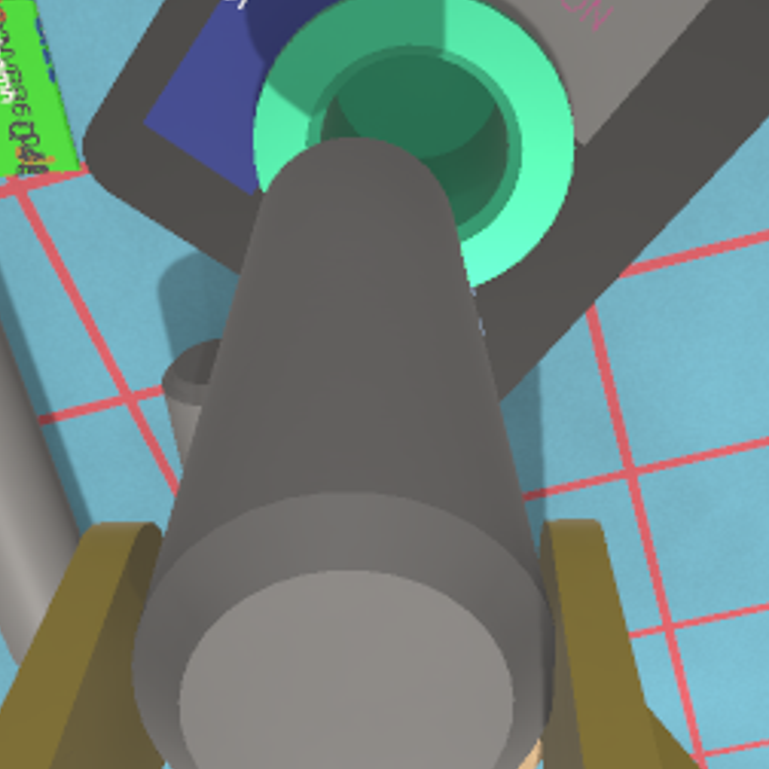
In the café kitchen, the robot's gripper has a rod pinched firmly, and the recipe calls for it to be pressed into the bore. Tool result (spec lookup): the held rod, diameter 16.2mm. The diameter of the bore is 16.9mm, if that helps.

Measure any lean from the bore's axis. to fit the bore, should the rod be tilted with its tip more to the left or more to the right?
right
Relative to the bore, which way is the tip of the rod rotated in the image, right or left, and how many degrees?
Left, 2 degrees
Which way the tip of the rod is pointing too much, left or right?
It points too much to the left.
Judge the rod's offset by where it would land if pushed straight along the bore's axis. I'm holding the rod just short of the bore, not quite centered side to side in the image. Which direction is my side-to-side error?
Leftward.
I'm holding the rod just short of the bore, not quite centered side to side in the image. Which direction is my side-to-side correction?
Rightward.
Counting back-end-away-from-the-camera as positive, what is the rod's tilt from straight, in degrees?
-10 degrees
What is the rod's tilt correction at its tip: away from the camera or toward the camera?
The tip needs 10° toward the camera.
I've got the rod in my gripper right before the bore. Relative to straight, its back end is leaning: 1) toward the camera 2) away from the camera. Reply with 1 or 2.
1
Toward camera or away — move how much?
3.1 mm toward the camera.
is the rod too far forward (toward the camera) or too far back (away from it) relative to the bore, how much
too far back, 3.1 mm
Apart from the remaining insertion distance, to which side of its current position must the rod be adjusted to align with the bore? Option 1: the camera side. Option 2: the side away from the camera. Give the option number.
1
